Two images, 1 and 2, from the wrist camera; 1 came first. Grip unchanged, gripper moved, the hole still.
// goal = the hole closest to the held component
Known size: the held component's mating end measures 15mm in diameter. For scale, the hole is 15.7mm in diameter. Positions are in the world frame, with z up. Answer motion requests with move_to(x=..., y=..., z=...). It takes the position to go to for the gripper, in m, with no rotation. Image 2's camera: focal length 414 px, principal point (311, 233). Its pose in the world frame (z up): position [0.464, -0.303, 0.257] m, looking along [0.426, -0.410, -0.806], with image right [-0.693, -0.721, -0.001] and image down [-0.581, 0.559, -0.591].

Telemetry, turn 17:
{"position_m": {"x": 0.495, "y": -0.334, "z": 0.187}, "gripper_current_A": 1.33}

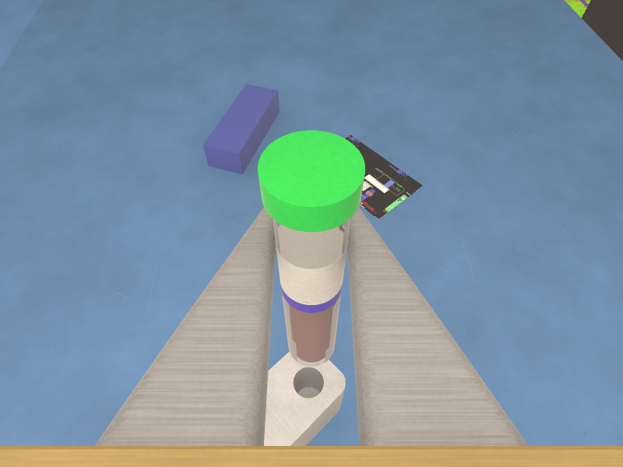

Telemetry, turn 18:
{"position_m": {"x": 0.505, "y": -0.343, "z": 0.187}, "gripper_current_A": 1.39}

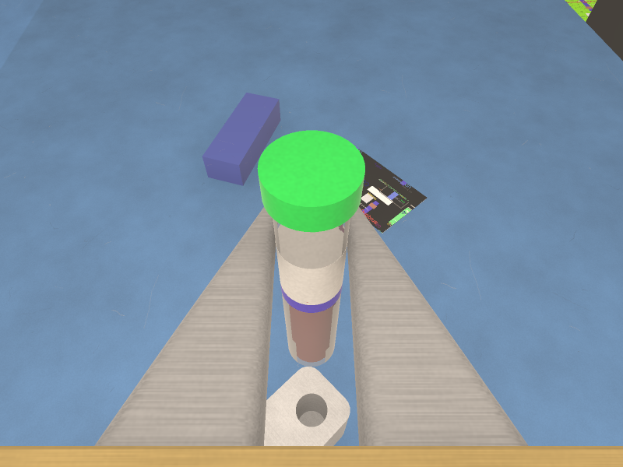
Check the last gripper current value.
1.39 A

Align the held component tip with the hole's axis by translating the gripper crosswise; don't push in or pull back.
move_to(x=0.505, y=-0.343, z=0.187)

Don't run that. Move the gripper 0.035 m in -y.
move_to(x=0.505, y=-0.378, z=0.187)
